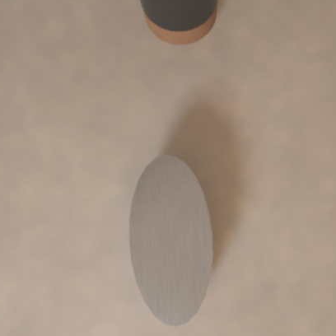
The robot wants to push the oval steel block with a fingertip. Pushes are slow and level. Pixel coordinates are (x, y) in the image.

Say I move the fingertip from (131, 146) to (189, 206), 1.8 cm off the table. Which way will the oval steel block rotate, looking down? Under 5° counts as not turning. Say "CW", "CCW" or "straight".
CW
